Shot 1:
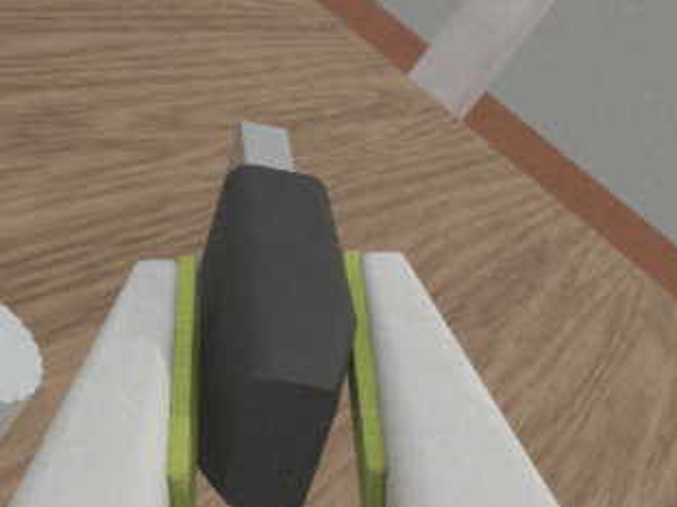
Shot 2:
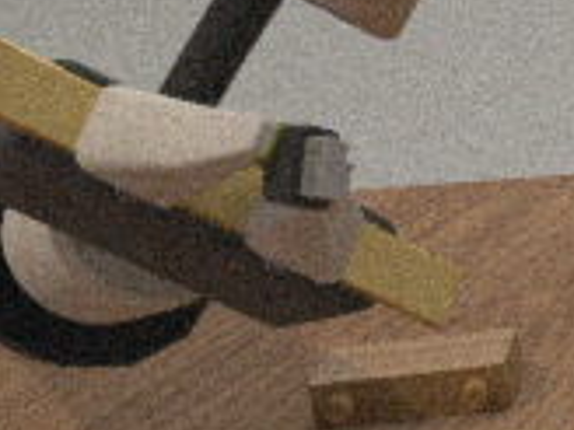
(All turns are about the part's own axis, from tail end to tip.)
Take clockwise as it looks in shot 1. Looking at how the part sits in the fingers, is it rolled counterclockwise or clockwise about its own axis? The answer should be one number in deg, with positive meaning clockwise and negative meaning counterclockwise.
16

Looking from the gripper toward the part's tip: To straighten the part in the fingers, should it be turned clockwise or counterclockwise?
counterclockwise

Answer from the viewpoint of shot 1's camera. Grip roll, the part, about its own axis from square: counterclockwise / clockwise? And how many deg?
16° clockwise
